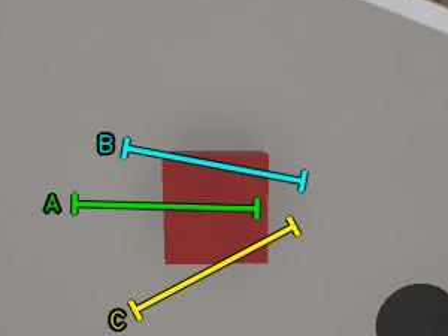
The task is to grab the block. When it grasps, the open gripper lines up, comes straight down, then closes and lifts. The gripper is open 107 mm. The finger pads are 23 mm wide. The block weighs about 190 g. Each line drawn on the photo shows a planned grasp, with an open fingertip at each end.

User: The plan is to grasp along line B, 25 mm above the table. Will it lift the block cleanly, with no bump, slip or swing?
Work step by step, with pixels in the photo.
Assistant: Open fingertips: [125, 148] and [302, 181]
Way in: clear.
The fingers overlap it by 38 mm from their tips.
Width at the pads: 59 mm
Once gripped, the pads press on it about 5° from head-on.
Weight: about 190 g
Center of mass: [216, 203], 24 mm horizontally from the middle of where it's gripped
The pads can hold that.
Answer: Yes.
